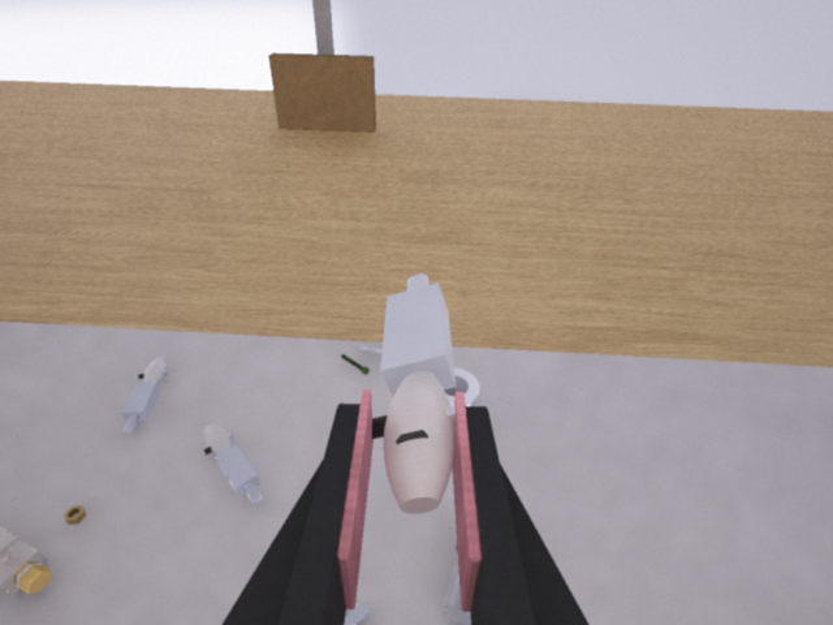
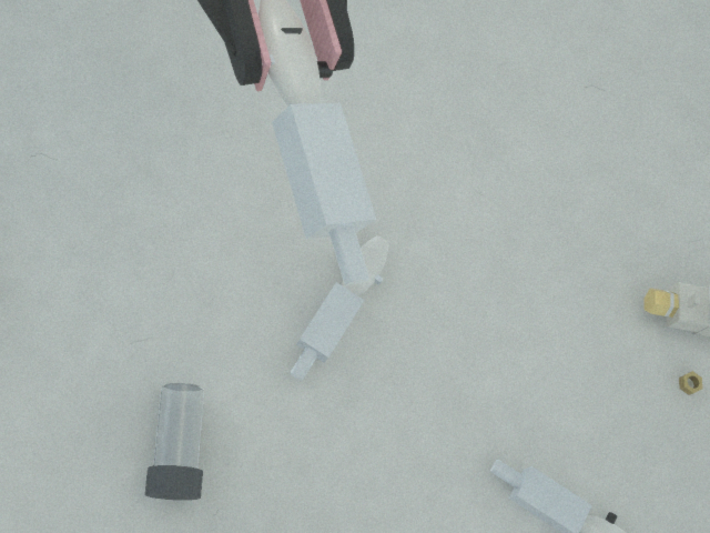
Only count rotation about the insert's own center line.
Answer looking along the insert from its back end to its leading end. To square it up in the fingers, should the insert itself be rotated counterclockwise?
no

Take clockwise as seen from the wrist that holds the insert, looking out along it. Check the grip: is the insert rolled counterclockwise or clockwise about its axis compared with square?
counterclockwise

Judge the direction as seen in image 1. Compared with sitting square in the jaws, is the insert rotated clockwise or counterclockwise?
counterclockwise

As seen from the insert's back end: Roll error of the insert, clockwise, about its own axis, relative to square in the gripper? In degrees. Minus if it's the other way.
-19

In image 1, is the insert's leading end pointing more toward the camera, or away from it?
away
